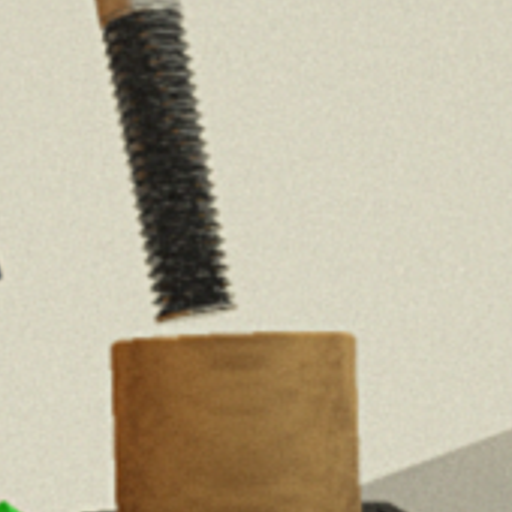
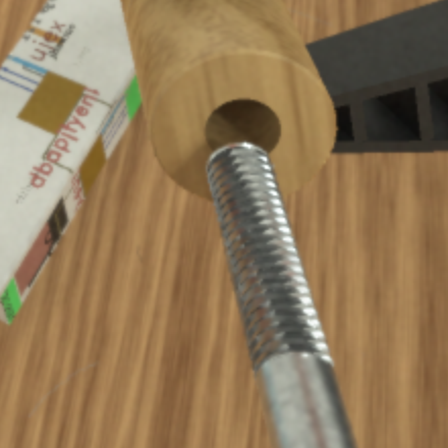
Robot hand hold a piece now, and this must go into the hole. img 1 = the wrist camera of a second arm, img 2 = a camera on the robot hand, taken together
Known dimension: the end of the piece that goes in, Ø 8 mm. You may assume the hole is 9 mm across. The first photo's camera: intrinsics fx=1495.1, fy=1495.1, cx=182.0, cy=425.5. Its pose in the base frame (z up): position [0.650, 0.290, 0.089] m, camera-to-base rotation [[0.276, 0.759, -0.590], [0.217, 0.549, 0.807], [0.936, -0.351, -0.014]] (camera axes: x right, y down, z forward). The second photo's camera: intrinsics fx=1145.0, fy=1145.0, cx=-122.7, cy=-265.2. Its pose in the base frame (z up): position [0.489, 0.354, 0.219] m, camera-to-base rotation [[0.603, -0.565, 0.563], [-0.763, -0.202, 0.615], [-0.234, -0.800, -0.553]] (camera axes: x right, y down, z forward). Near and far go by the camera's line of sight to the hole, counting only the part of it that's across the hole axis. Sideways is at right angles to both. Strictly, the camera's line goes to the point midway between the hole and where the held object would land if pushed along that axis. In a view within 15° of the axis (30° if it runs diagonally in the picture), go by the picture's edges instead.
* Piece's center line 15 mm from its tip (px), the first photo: (166, 154)
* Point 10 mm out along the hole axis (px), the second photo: (261, 185)
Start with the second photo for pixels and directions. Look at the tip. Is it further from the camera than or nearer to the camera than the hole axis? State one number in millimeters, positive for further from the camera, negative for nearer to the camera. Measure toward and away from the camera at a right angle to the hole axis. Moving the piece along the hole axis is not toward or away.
2.9
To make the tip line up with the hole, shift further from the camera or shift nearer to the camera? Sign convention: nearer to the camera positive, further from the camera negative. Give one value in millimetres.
2.9
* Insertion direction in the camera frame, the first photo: [0.03, 1.00, 0.02]
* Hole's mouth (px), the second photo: (242, 131)
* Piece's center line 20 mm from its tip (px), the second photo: (277, 312)
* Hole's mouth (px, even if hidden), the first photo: (232, 337)
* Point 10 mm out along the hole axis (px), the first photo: (228, 225)
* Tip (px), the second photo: (238, 165)
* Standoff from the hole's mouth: 2.0 mm
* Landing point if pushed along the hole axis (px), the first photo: (197, 338)
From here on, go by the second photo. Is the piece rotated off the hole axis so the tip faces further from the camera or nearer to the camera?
Nearer
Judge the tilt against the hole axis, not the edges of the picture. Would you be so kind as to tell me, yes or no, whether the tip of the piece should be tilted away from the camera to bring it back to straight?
Yes
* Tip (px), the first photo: (196, 317)
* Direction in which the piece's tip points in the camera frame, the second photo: [0.08, -0.43, 0.90]
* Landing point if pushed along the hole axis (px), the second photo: (234, 154)
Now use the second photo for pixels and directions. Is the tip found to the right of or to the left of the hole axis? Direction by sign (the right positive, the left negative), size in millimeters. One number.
-1.8
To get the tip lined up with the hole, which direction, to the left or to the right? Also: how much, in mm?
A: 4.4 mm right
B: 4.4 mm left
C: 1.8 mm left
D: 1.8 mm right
D
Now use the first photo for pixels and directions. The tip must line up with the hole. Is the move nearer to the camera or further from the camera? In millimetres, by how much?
1.3 mm nearer
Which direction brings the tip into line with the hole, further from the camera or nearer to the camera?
Nearer
